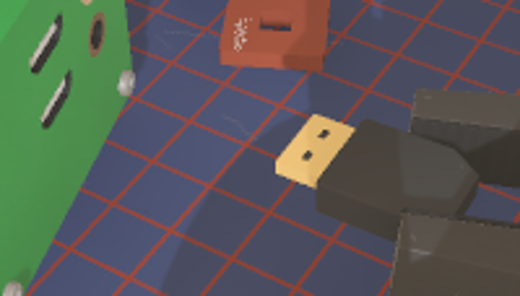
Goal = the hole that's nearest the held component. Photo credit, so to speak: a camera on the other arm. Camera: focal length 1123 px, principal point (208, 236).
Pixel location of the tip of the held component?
(294, 146)

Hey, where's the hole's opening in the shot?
(57, 101)

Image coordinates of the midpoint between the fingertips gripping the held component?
(403, 188)

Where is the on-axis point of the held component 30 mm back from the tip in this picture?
(452, 205)

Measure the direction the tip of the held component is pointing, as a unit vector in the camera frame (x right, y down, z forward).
[-0.85, -0.36, 0.39]

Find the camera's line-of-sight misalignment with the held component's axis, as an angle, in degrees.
69.6 degrees

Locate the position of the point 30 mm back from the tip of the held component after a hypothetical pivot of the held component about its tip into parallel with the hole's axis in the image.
(465, 178)

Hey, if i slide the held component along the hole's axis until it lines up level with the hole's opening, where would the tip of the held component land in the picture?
(57, 102)

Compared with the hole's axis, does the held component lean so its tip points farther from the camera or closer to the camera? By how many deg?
farther, 11.3 degrees

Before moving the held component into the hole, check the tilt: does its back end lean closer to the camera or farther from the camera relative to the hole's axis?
closer

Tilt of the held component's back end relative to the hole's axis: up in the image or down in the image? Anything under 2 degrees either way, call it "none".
down

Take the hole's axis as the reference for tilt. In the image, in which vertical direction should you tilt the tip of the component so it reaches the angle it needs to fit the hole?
Down

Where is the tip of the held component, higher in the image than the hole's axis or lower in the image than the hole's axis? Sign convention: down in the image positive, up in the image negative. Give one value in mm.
0.1

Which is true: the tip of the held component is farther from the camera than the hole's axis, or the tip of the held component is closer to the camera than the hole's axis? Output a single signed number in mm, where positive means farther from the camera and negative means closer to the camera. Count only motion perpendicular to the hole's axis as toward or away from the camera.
0.0
